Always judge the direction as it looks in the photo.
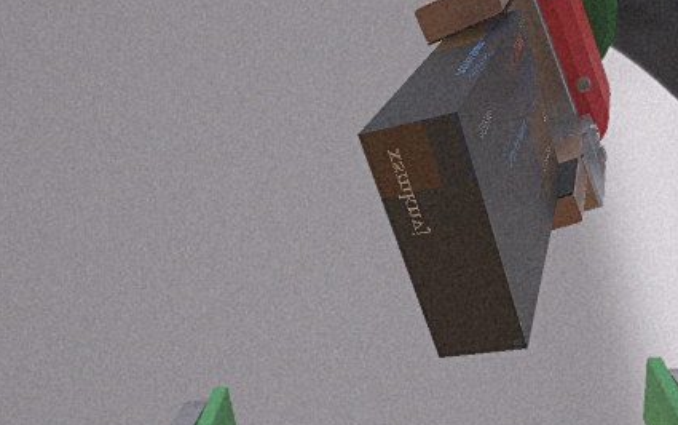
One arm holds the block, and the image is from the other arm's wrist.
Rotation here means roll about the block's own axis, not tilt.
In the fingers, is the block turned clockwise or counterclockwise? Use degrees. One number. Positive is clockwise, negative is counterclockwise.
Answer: 7
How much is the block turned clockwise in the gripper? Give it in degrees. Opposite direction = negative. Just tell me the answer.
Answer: 7
